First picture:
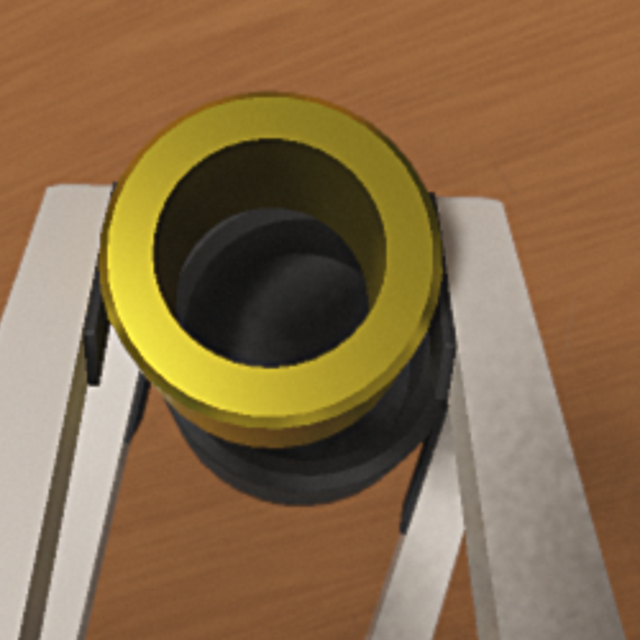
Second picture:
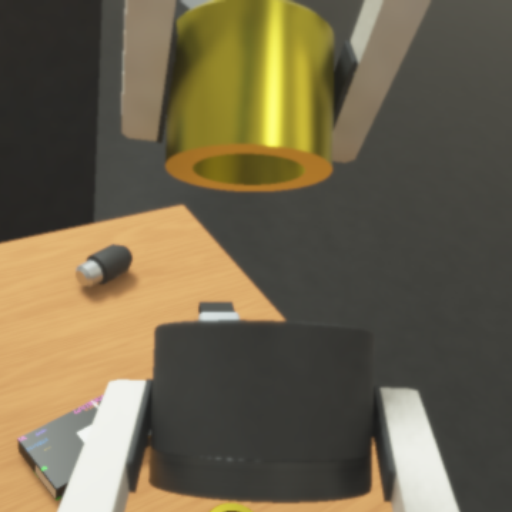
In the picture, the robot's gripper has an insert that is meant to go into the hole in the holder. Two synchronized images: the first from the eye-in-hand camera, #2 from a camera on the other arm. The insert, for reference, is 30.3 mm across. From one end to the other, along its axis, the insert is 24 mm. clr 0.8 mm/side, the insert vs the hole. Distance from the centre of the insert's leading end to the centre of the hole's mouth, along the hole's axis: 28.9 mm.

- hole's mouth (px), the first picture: (304, 332)
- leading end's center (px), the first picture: (271, 301)
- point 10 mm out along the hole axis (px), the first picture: (307, 316)
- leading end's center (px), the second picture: (248, 170)
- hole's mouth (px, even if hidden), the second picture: (263, 330)
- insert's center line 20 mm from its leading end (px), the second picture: (251, 62)
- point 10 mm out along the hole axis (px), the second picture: (265, 277)
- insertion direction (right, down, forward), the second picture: [-0.03, 1.00, -0.06]
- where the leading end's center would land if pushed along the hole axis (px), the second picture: (243, 328)
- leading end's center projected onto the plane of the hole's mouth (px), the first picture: (270, 350)

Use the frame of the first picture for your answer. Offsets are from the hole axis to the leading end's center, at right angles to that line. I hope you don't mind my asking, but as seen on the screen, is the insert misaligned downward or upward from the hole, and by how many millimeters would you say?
Downward, 2 mm

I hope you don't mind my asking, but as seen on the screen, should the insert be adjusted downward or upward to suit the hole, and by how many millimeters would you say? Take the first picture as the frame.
Upward, 2 mm

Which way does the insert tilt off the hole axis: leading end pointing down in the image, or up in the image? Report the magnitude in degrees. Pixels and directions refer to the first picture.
up, 2 deg

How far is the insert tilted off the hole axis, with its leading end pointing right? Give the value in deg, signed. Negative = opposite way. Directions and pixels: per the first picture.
+1

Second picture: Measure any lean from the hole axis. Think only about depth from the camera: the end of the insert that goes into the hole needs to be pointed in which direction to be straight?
Toward the camera

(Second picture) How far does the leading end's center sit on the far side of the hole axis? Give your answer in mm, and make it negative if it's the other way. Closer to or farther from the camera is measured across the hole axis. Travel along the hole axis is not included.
-4

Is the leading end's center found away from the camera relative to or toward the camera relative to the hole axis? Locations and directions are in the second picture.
toward
